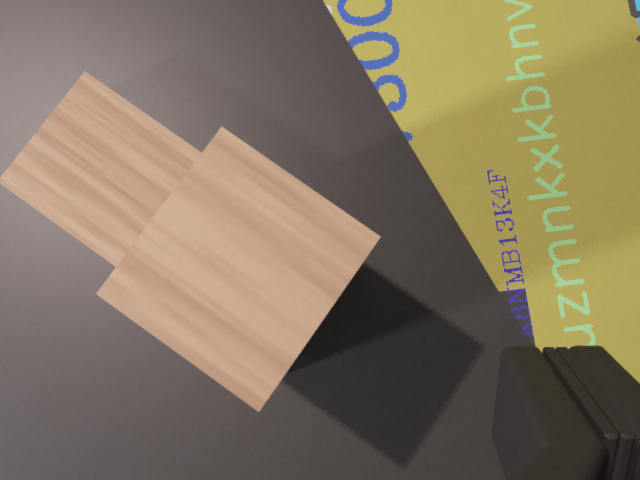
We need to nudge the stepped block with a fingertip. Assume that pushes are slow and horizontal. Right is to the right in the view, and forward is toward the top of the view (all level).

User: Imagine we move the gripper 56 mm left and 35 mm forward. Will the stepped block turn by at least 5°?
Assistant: Yes

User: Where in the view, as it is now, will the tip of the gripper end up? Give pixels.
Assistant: [251, 210]

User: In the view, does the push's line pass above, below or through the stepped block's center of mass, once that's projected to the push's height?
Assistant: Above it

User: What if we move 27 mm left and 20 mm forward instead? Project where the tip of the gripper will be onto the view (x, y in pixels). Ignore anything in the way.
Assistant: [403, 288]

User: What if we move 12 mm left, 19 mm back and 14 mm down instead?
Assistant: [469, 477]
